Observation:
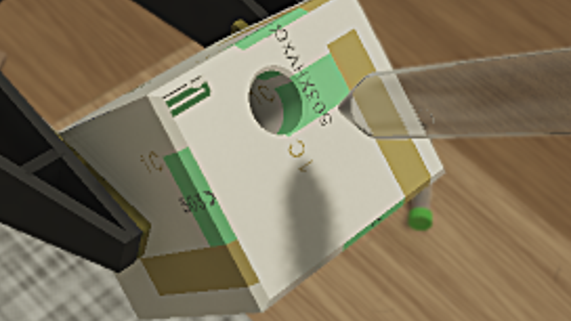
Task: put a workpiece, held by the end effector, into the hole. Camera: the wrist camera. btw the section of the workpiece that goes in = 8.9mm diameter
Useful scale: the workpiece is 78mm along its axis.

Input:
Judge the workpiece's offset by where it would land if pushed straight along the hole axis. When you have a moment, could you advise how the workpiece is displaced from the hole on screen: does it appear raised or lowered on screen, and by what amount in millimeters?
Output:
Lowered, 4 mm

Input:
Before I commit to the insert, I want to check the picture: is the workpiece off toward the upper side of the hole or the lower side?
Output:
It's off toward the lower side in the picture.

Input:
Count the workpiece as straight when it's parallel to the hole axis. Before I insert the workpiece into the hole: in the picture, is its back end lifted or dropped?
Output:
Dropped

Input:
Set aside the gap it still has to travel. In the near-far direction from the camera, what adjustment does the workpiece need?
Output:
Move it nearer the camera.

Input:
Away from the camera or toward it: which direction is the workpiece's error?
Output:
Away from the camera.

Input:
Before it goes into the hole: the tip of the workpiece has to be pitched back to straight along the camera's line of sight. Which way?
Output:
Toward the lens
